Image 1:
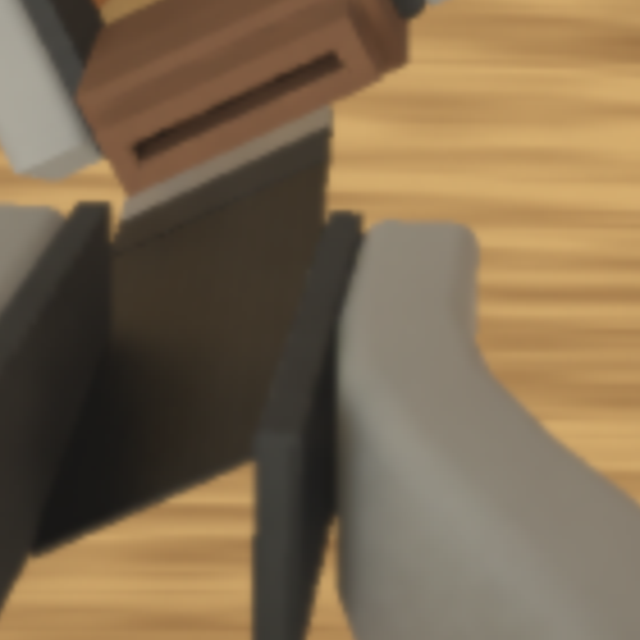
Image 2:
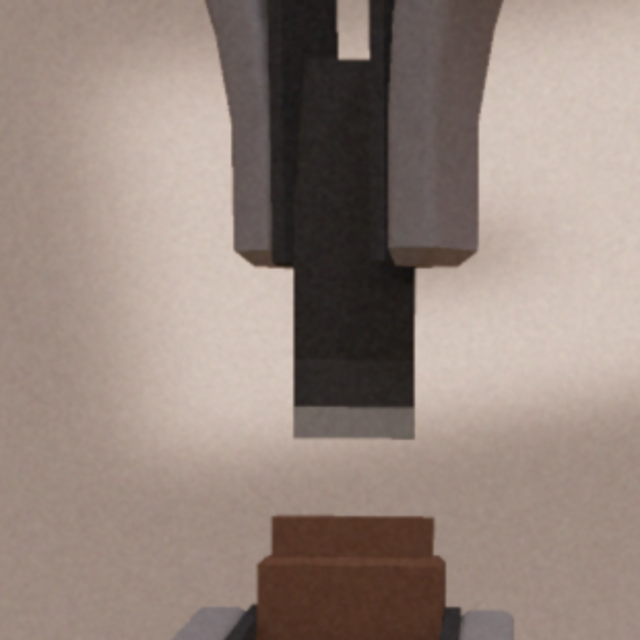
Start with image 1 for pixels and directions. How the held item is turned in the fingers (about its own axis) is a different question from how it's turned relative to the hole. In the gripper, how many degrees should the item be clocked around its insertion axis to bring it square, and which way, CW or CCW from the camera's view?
27° CW

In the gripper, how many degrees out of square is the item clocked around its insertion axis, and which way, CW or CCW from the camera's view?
27° CCW

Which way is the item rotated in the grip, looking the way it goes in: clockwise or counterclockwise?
counterclockwise
